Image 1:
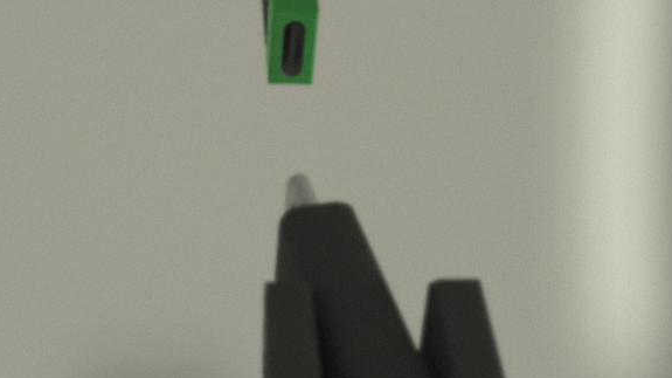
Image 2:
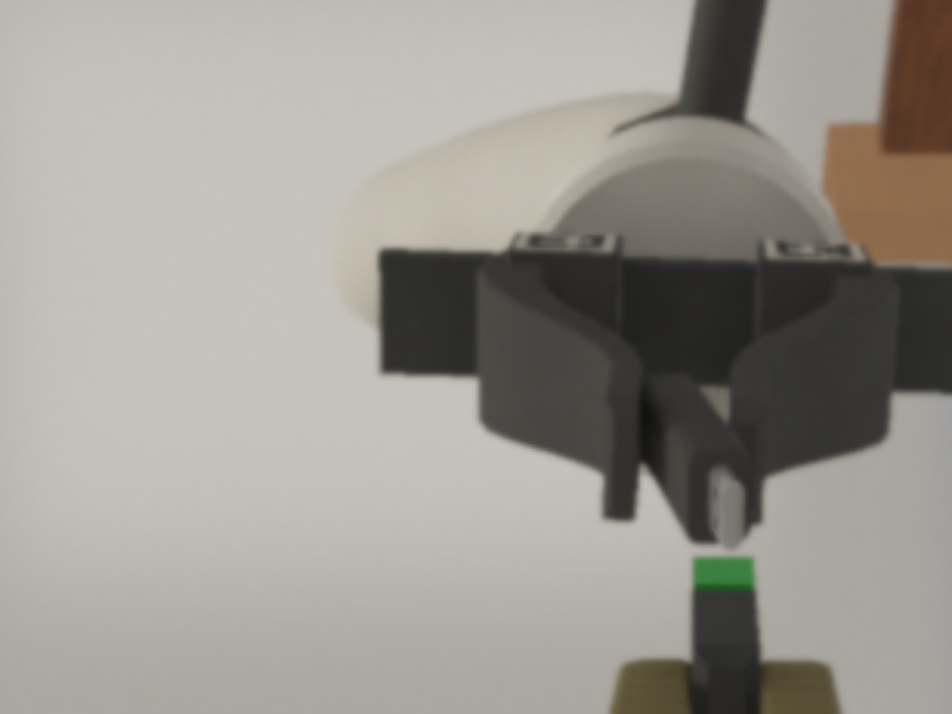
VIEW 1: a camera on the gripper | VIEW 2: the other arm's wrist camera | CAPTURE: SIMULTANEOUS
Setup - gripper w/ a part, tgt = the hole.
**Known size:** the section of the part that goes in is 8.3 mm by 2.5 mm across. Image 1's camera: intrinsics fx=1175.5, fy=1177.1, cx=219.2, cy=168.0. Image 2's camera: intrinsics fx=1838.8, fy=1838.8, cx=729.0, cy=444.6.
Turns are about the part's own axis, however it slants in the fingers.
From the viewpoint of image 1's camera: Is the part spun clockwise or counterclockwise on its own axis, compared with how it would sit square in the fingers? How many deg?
clockwise, 2°

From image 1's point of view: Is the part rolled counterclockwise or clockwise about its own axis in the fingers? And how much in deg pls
clockwise, 2°

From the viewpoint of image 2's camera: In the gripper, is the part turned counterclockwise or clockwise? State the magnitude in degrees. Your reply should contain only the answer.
counterclockwise, 2°

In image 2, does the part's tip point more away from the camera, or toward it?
toward
